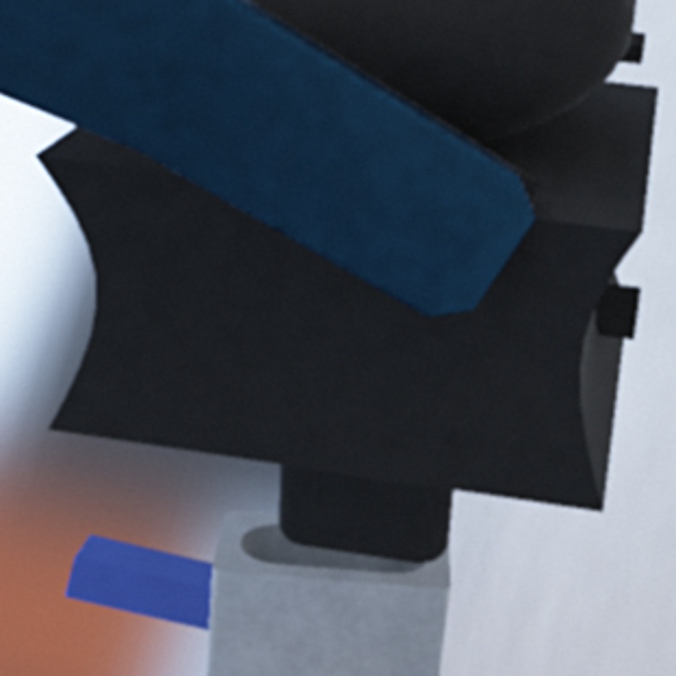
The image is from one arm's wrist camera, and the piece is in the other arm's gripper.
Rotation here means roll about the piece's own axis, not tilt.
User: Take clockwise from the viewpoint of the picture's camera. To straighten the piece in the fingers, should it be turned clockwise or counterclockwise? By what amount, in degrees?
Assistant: Counterclockwise, 18°
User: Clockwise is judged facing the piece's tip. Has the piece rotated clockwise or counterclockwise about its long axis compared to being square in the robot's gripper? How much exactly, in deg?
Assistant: Counterclockwise, 18°
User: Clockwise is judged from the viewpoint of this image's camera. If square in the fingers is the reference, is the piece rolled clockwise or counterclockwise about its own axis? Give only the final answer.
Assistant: Clockwise
